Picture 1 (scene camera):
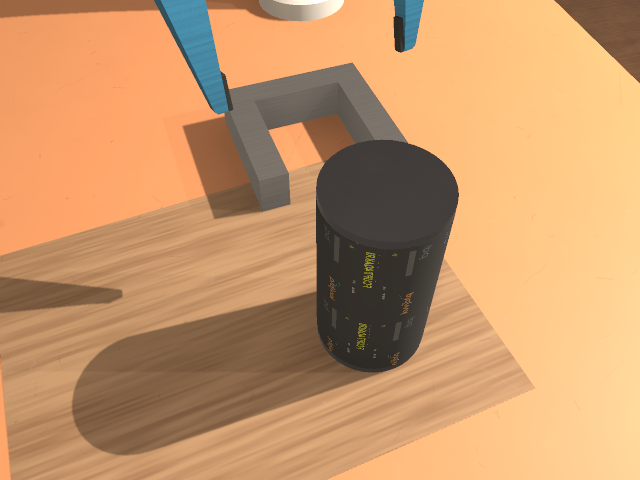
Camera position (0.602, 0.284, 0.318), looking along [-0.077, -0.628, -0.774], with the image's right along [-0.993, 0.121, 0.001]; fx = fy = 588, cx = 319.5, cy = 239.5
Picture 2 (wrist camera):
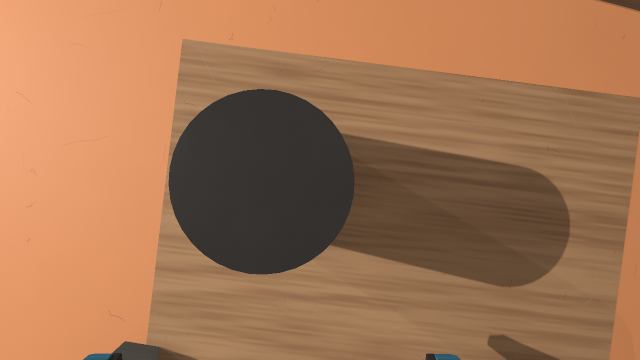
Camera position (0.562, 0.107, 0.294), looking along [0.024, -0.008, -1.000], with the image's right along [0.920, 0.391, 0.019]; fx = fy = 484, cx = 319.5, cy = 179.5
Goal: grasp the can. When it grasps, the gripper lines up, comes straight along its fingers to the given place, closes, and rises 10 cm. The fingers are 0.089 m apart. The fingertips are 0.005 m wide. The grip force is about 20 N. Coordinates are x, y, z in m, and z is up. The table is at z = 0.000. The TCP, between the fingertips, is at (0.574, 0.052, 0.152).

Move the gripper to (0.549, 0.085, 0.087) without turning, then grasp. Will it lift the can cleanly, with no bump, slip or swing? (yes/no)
yes

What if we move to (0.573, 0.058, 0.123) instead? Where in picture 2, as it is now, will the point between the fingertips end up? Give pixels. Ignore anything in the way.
(285, 310)

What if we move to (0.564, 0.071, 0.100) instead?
(281, 258)

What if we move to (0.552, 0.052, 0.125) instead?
(222, 306)

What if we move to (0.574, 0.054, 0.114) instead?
(284, 315)
